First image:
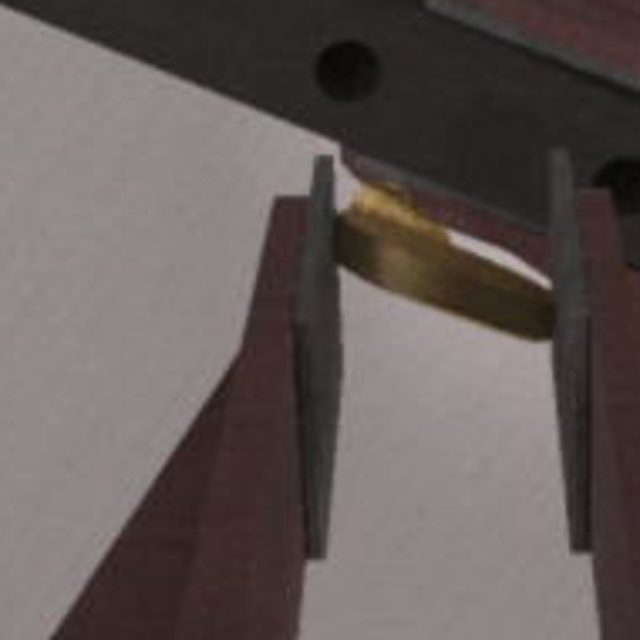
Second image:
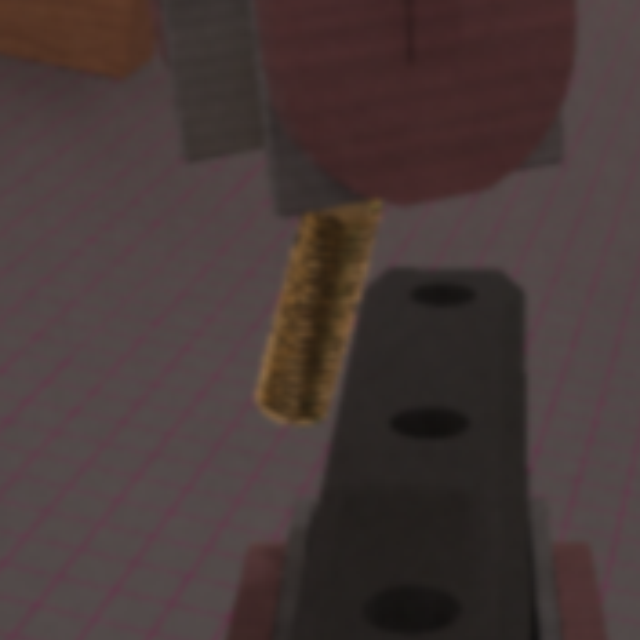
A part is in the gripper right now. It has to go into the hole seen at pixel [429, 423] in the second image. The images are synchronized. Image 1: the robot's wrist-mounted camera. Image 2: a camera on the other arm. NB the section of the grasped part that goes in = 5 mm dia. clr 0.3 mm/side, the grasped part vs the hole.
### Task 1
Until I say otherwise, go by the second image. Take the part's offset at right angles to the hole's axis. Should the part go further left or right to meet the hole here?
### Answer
right

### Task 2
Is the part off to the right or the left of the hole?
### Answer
It's off to the left.

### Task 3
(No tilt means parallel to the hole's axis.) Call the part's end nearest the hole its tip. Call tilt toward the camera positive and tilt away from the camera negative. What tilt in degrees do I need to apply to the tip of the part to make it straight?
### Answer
+7°

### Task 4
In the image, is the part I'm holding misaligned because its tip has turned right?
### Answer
No

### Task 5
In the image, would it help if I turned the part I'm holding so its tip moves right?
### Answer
Yes

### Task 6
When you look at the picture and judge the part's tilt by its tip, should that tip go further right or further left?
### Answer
The tip should go further right.

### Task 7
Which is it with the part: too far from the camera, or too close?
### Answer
Too close to the camera, 6.0 mm.
